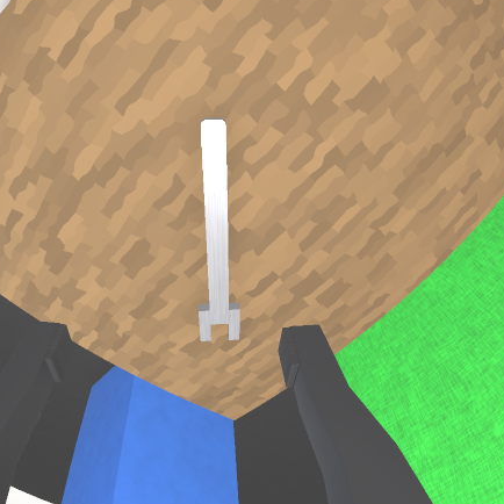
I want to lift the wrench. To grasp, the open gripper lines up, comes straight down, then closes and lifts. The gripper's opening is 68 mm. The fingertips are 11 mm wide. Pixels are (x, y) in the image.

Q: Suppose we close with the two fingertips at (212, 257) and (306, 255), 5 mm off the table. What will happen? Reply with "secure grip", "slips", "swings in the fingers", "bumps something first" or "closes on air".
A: bumps something first
